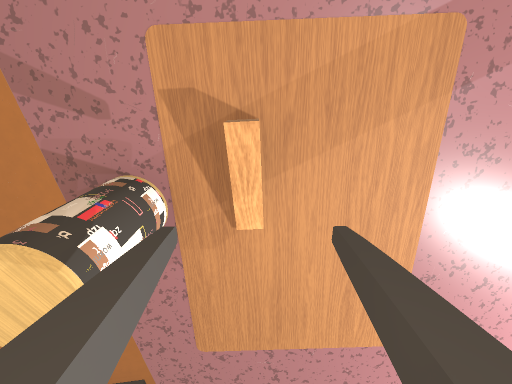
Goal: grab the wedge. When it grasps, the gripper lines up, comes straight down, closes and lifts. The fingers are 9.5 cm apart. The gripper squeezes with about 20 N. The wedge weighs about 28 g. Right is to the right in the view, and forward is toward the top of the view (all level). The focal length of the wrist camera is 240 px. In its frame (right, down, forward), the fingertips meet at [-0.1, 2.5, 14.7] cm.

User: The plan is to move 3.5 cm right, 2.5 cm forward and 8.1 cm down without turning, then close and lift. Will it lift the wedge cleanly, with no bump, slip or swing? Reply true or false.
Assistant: false

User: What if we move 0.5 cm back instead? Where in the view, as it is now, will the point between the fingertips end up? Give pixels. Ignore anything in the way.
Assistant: [254, 240]

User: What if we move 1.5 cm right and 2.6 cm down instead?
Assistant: [275, 215]
